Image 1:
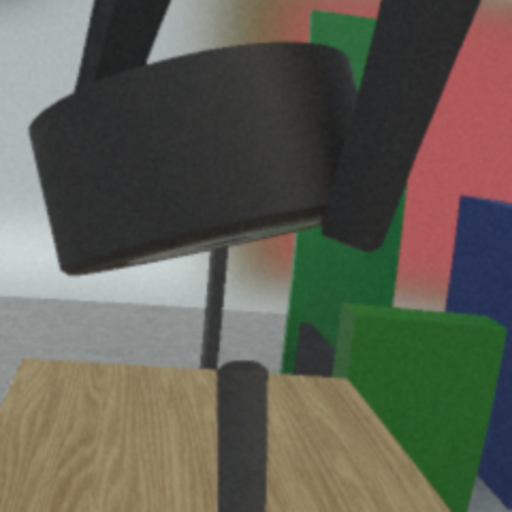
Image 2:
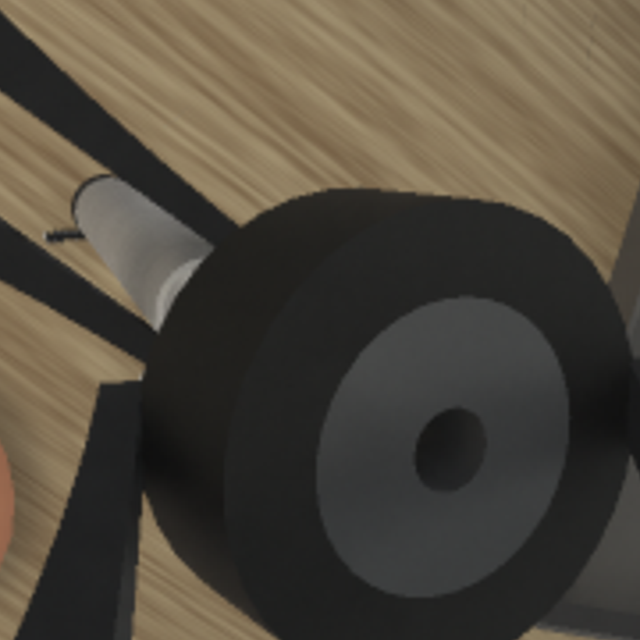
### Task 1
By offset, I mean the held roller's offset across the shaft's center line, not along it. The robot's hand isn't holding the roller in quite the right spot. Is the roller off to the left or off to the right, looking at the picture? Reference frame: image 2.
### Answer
It's off to the right.
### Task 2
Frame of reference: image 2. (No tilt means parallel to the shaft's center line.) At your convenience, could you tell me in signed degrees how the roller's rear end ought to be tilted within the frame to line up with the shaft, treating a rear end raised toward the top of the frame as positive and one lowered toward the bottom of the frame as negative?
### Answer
-2°
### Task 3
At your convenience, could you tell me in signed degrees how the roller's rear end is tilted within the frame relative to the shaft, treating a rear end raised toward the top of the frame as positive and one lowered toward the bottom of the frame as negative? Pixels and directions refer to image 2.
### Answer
+2°
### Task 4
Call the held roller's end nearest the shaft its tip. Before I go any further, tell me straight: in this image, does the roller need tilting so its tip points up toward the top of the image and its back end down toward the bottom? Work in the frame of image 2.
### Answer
Yes
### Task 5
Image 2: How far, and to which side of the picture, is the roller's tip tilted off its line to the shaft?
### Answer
14° to the left
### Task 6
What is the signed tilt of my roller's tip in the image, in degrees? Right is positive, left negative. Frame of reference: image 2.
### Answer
-14°
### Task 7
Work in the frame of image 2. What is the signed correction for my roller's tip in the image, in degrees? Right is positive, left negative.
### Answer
14°
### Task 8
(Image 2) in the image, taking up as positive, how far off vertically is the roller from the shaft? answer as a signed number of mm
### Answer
-1 mm
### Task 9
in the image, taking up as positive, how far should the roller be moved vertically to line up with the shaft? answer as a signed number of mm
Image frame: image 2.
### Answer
+1 mm
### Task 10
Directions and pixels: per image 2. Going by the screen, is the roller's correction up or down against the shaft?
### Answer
The correction is up on the screen.
